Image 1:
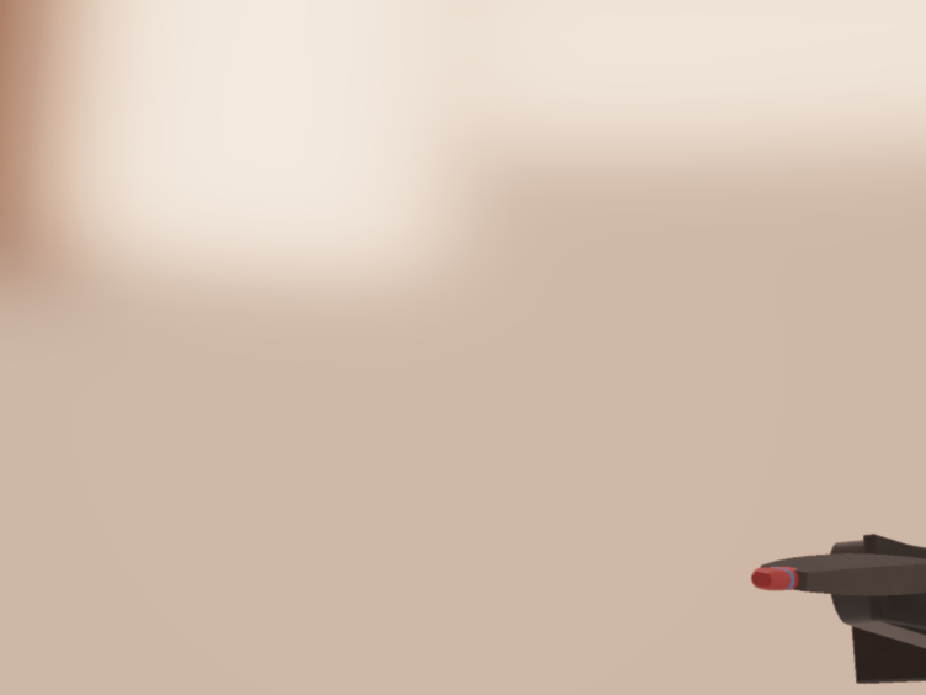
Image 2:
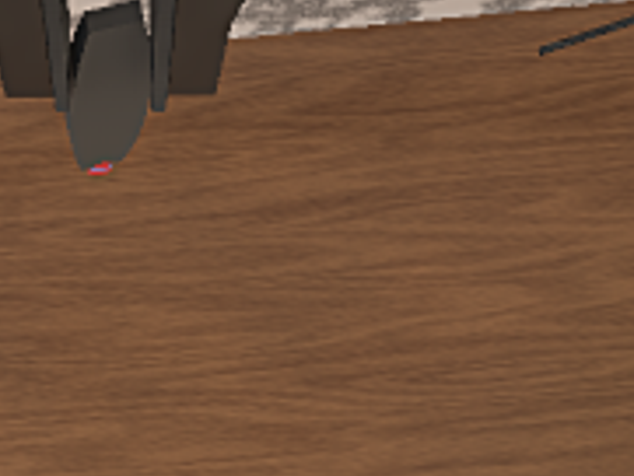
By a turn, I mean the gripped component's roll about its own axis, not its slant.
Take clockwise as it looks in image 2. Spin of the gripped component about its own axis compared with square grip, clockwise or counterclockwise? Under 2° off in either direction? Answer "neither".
Counterclockwise

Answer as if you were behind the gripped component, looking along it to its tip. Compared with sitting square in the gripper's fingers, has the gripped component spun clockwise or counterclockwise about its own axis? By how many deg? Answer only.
Counterclockwise, 13°

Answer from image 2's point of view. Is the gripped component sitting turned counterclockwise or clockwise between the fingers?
Counterclockwise

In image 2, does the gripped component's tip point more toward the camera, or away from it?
Away
